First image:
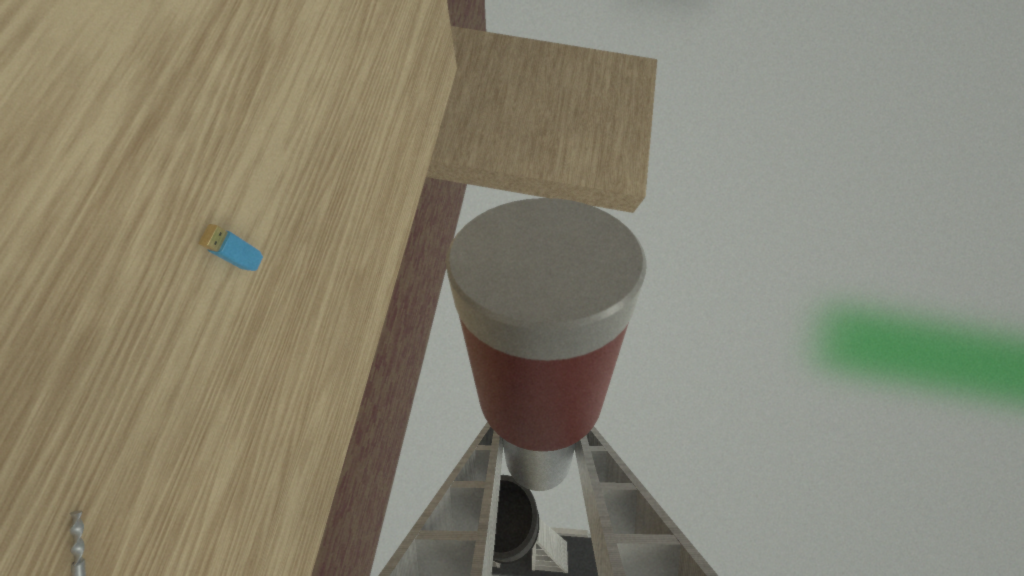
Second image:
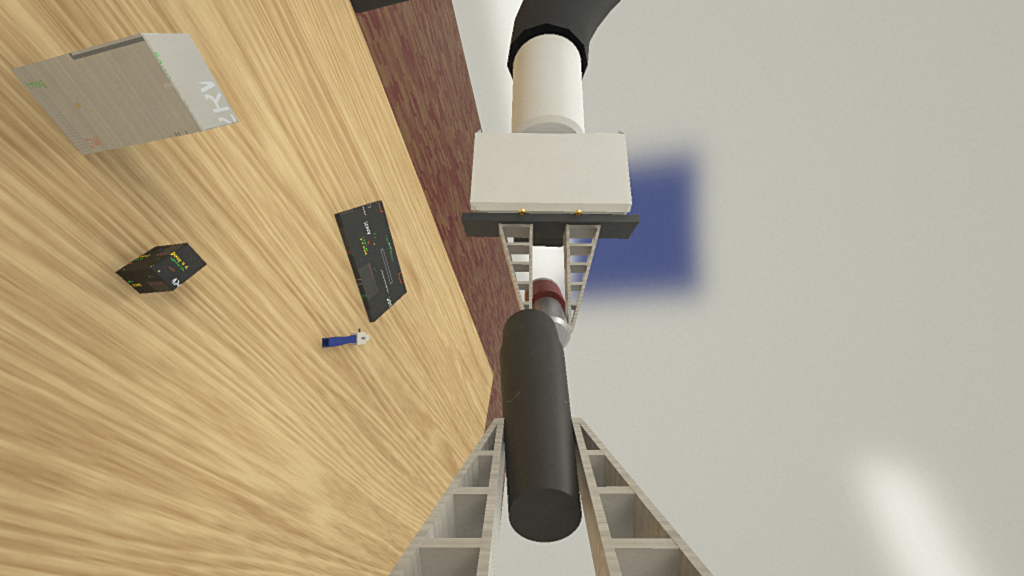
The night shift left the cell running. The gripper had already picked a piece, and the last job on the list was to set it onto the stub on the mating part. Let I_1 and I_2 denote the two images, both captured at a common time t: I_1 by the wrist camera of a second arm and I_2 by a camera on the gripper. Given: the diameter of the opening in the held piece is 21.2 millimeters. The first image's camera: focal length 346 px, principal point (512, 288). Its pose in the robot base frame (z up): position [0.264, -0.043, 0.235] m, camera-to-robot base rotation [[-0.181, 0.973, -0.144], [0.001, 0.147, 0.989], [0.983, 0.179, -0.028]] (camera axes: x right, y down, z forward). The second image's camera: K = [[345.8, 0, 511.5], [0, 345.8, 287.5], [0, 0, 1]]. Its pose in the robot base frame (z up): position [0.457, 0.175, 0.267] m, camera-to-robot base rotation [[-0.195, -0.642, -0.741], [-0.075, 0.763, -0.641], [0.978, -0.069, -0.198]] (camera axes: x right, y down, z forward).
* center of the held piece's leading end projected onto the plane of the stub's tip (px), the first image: (496, 494)
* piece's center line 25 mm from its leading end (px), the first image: (507, 523)
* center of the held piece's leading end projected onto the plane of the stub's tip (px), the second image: (528, 316)
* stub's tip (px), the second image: (551, 336)
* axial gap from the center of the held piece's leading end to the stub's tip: 25 mm

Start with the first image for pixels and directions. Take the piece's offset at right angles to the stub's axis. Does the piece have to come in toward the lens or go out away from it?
out
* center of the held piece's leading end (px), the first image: (502, 514)
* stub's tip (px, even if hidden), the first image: (538, 456)

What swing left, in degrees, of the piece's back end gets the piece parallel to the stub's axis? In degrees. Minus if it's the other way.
1

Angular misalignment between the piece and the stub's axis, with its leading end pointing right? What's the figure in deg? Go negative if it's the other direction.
-1

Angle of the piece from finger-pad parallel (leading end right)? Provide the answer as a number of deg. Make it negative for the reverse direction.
-1
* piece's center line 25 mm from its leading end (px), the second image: (532, 361)
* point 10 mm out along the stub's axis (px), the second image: (553, 343)

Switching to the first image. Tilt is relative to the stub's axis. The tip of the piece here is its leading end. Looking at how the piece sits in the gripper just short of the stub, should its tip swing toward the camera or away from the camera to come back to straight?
Its tip should swing 4° away from the camera.

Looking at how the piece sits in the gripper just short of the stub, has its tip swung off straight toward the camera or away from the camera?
Its tip has swung 4° toward the camera.
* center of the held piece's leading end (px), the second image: (529, 333)

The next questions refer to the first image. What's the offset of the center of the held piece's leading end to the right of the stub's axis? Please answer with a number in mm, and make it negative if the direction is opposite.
-14
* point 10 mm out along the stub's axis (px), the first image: (537, 466)

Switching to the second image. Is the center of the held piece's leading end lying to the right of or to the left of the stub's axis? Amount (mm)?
11 mm left

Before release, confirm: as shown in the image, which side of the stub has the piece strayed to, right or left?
Left
